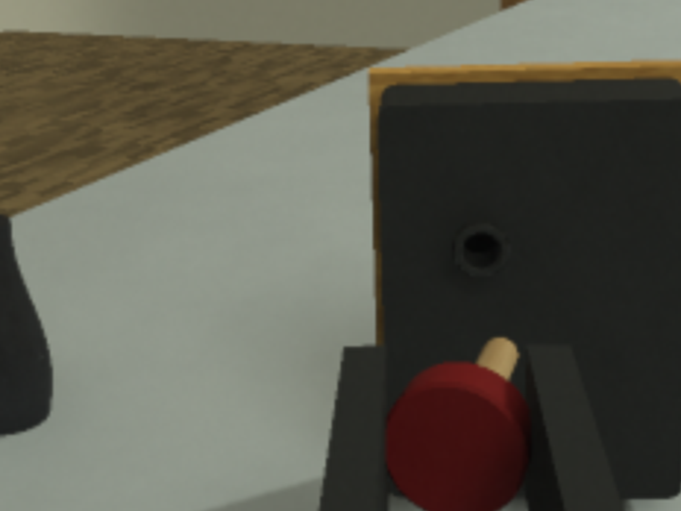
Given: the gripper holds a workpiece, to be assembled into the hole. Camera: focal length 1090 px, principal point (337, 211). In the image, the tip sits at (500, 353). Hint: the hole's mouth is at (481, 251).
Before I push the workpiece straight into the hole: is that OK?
No. Swing the workpiece's tail end 12 degrees to the right and 8 degrees further from the camera, pivoting on its tip. Then guide it straight in.
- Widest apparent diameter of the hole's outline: 38 px
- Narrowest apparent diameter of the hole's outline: 35 px
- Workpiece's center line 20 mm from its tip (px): (475, 405)
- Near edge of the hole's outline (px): (478, 234)
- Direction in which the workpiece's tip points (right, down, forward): [0.30, -0.20, 0.93]
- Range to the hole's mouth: 19.7 cm
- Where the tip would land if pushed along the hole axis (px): (483, 249)
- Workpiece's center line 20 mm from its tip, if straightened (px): (512, 423)
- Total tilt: 15 degrees
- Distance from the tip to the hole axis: 0.6 mm
